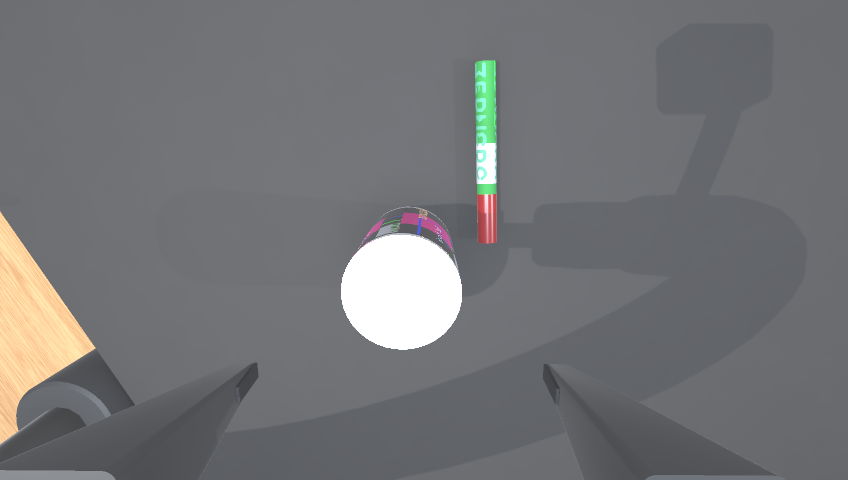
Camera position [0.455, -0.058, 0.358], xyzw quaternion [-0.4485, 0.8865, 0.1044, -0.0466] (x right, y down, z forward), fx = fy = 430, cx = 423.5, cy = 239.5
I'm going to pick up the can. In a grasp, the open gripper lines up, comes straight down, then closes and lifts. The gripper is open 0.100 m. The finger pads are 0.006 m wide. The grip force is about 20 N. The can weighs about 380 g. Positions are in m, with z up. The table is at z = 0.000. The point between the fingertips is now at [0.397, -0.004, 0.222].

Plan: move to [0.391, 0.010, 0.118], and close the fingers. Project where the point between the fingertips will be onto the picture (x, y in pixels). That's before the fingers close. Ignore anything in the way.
[399, 299]

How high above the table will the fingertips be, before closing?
0.118 m

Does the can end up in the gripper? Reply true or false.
false

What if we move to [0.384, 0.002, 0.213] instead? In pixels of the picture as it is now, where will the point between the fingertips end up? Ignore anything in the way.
[410, 392]

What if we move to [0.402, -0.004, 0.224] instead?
[391, 363]

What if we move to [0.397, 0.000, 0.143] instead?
[404, 296]

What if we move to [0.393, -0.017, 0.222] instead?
[438, 360]
